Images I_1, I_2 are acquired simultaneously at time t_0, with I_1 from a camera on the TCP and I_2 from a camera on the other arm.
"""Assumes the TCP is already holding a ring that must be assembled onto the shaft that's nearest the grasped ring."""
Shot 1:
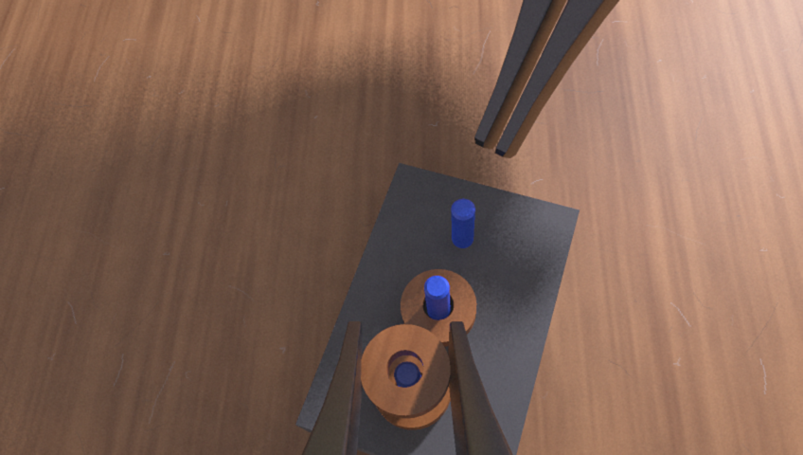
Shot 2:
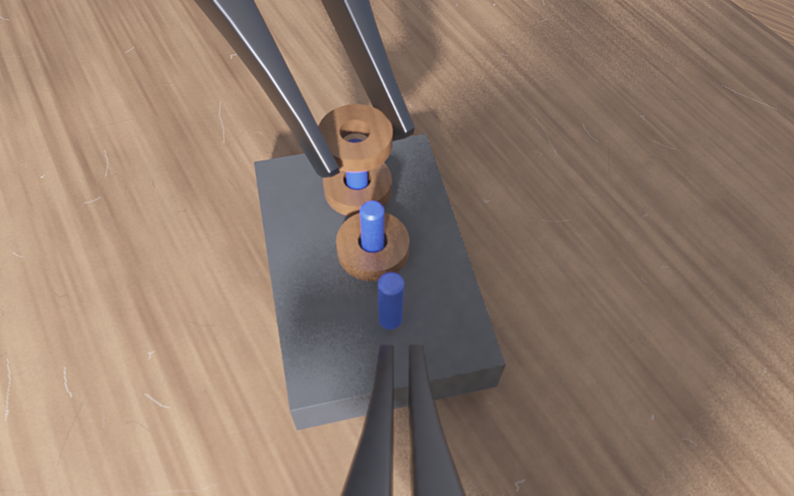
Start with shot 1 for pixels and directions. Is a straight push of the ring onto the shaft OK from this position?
Yes. It's lined up and straight, so guide it straight on.
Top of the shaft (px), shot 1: (406, 374)
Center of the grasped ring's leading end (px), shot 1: (406, 373)
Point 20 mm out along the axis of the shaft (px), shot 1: (399, 353)
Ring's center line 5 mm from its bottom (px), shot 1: (405, 368)
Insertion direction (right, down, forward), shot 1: [0.08, 0.41, 0.91]
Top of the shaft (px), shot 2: (355, 145)
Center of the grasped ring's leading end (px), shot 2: (355, 144)
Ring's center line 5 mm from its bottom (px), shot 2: (355, 132)
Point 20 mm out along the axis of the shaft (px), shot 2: (352, 90)
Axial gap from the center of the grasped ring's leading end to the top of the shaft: 0.2 mm
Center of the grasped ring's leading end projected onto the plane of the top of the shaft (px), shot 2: (355, 145)
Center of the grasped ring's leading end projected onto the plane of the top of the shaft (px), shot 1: (406, 373)
